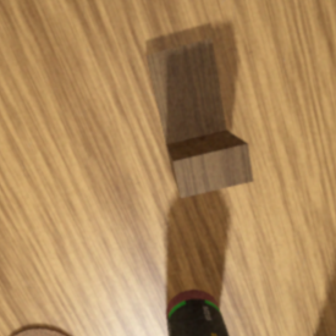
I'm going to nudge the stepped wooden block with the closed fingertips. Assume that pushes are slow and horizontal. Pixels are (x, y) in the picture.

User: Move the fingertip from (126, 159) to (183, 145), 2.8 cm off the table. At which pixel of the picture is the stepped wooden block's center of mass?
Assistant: (199, 141)

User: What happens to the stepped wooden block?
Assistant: It slides along with almost no turn.
